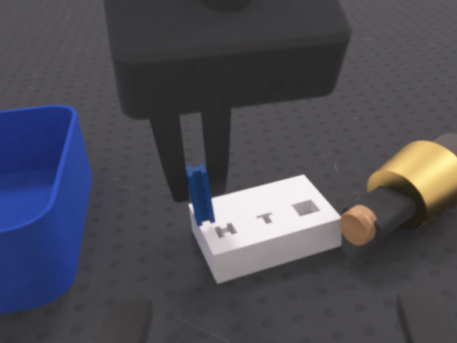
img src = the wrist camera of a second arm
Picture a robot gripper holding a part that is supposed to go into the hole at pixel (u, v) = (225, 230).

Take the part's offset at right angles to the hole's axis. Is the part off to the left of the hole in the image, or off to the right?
It's off to the left.
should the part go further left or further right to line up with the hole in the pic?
further right
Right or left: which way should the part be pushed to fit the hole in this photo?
It should be pushed to the right.
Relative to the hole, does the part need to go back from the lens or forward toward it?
Forward toward the lens, 3.5 mm.
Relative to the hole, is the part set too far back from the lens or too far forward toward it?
Too far back from the lens, 3.5 mm.
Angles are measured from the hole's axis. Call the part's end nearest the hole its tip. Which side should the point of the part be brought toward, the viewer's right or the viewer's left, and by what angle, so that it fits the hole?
The viewer's left, 2°
